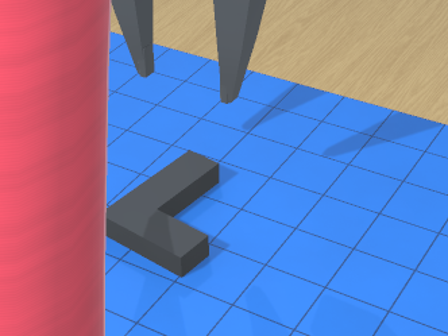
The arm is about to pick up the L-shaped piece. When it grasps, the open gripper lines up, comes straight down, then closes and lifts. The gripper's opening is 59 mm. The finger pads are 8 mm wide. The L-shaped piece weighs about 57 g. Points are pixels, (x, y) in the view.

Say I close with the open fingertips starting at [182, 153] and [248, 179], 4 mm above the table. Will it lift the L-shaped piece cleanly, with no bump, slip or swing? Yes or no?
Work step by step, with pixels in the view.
Way in: clear.
Between the pads: nothing. They close 4 mm to the side of it.
Answer: No
